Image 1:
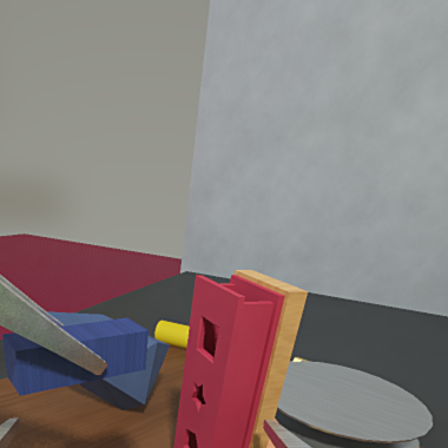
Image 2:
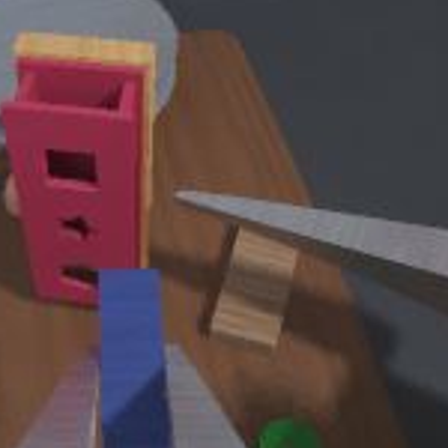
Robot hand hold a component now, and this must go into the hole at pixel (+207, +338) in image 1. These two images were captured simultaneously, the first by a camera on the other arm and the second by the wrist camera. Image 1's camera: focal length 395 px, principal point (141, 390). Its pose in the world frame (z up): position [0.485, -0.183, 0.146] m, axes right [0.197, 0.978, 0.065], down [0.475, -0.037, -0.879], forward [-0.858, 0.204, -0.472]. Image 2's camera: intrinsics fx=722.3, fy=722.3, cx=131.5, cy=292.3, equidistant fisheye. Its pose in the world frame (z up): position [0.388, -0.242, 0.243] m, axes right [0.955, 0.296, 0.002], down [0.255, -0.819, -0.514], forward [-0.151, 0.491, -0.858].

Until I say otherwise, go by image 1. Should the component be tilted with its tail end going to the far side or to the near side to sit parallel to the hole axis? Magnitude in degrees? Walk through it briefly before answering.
If it were straight, the component would be seen about 71° from end-on
It's seen about 61° from end-on
Its tail end leans 71 - 61 = 10° to the near side, so its tip points to the far side
Final answer: 10° to the far side

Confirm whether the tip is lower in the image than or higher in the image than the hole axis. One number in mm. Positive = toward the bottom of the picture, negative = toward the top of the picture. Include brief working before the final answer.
Tip at (136, 343), hole at (207, 338)
Gap along the axis ≈ 41.4 mm
Pushed straight in, it lands at (240, 336)
Its miss has a component of 0.5 px toward the top of the picture
Scale that way ≈ 2.47 px/mm
Offset = 0.5 / 2.47 = 0.2 mm
Final answer: -0.2

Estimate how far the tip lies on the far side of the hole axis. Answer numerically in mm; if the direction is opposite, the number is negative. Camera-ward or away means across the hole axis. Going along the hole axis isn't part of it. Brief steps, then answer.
Image 1: tip at (136, 343), hole at (207, 338)
Image 2: tip at (128, 284), hole at (69, 170)
Let g be the gap along the axis, d the offset away from image 1's camera, and s the offset downward in image 1
s ≈ -0.2 mm
In image 1 it looks 23.8 mm out along the axis: 0.88 g + 0.48 d = 23.8
In image 2 it looks 20.7 mm across the axis (right is positive): -0.8 d + 0.6 s = 20.7
Solving: g = 41.2 mm, d = -26.0 mm
Final answer: -26.0

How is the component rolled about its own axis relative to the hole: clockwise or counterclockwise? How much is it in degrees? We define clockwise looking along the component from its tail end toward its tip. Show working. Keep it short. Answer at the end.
Across its tip, its midline runs from (135, 361) to (137, 323)
Matched to the hole, that would run from (135, 361) to (137, 323)
So it's rolled about 0°
Final answer: 0°

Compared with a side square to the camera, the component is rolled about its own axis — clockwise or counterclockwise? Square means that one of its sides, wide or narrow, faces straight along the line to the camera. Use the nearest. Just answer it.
Clockwise
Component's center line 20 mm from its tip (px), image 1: (82, 352)
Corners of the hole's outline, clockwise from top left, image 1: (201, 317), (218, 328), (212, 361), (197, 348)
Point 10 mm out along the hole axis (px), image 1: (186, 340)
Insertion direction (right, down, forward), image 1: [0.94, -0.10, 0.32]
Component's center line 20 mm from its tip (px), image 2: (131, 360)
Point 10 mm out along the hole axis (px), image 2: (62, 197)
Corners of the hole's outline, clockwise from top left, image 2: (42, 150), (94, 156), (96, 189), (46, 184)
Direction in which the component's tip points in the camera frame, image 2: [-0.04, -0.86, 0.51]
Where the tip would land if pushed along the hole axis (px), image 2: (152, 156)
